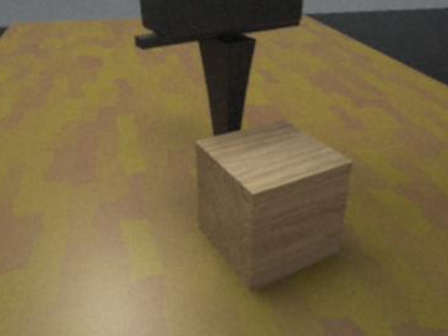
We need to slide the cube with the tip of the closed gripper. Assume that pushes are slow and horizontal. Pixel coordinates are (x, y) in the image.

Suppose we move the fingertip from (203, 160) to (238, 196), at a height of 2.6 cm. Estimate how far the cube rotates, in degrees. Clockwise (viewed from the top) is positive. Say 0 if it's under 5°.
-11
